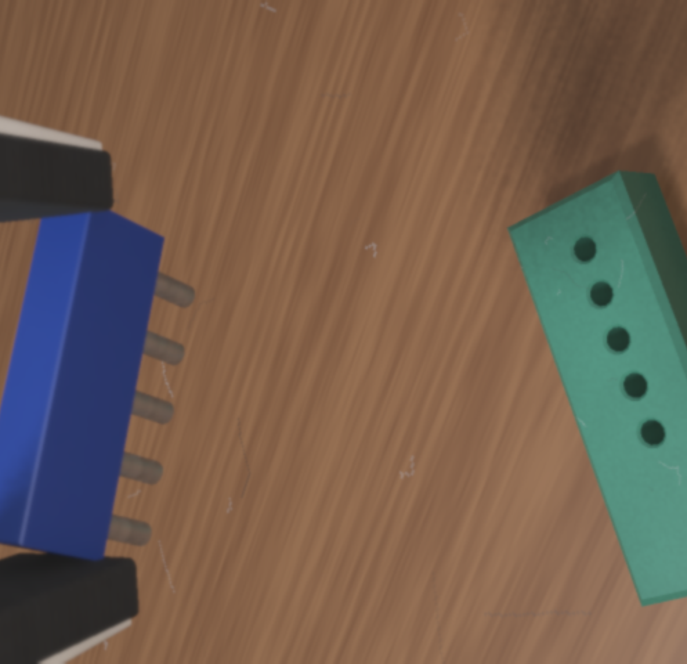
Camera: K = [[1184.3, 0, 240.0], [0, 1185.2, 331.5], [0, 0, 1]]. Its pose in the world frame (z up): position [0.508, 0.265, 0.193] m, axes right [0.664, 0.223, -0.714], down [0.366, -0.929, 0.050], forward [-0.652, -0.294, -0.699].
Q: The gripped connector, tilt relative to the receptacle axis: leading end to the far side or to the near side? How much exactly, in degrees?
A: 7° to the far side
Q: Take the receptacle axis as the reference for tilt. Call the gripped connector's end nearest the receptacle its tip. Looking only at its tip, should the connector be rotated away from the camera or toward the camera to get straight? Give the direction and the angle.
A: Toward the camera, 7°
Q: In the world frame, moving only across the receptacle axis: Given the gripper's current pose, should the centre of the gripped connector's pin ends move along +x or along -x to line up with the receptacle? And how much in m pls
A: 0.0195 m +x
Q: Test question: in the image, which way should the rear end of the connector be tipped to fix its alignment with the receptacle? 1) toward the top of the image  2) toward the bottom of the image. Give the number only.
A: 2
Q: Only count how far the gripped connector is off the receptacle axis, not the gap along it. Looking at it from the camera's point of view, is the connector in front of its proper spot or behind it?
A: behind
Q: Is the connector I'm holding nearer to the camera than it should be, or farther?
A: It's farther than it should be.
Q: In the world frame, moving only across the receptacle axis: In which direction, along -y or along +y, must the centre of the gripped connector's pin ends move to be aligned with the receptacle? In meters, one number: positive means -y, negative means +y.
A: -0.0136
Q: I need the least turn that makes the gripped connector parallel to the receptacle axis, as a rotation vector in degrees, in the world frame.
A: [19, 2, 0]
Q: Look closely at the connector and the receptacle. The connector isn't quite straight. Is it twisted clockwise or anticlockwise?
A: clockwise
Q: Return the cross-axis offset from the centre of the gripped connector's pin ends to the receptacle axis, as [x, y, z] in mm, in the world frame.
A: [19.5, 13.6, 0.0]
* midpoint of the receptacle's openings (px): (616, 339)
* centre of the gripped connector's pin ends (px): (165, 412)
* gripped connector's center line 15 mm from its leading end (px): (82, 384)
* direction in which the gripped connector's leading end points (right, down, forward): [0.63, 0.28, 0.73]
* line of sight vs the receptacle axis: 28°
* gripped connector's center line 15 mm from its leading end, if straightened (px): (72, 424)
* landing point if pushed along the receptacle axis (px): (496, 369)
